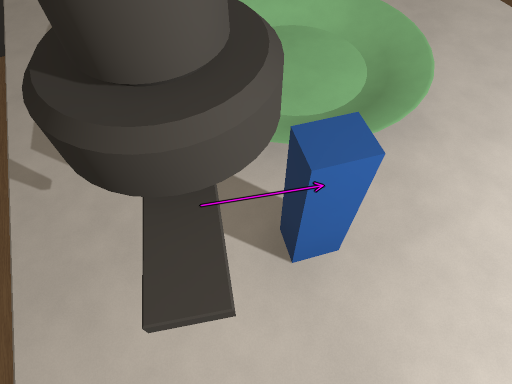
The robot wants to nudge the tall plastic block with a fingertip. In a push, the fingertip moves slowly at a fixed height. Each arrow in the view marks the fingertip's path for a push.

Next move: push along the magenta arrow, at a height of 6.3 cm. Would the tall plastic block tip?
Yes
